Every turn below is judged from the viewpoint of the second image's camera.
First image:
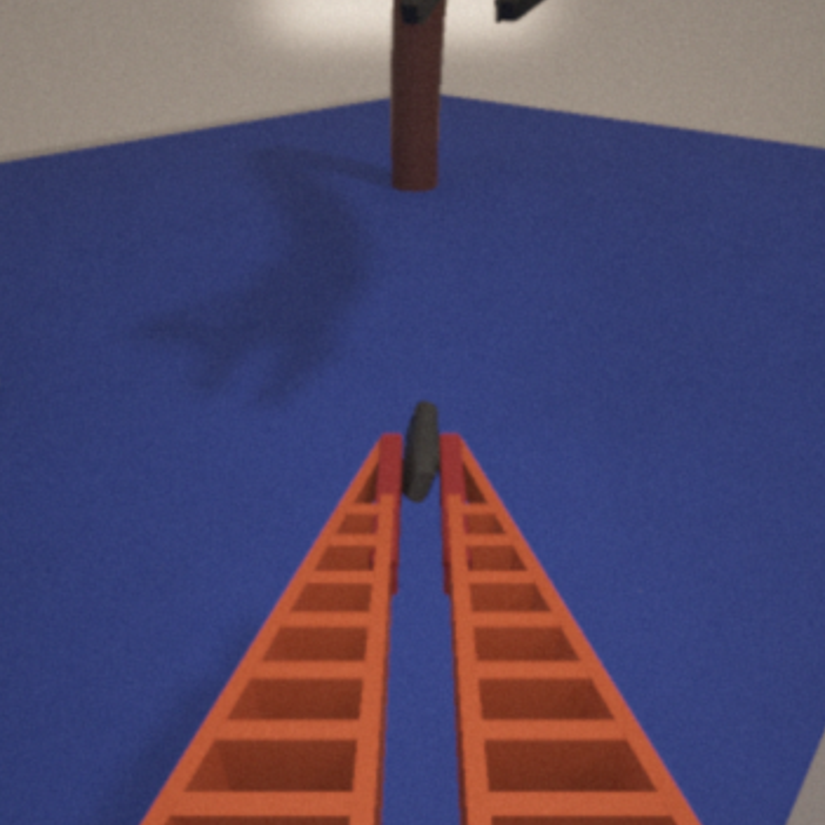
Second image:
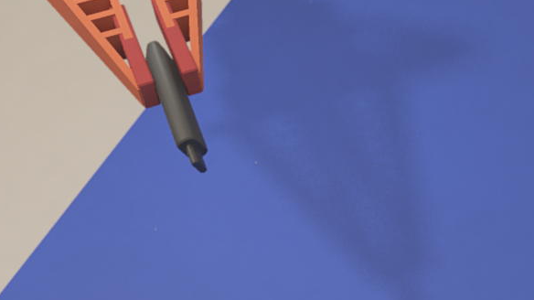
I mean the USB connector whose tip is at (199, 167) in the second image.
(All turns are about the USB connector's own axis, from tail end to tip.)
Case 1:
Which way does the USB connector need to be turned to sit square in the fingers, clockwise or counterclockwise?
clockwise
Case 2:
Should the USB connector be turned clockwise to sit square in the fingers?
yes
